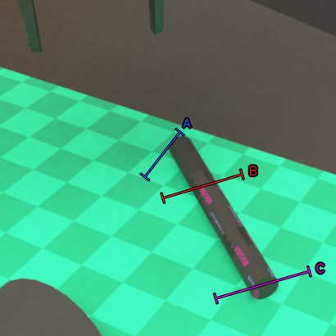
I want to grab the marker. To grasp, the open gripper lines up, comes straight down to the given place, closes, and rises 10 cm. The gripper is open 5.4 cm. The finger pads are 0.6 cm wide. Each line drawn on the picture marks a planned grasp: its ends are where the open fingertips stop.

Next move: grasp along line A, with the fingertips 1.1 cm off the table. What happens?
A finger catches its edge, and pushes it aside.
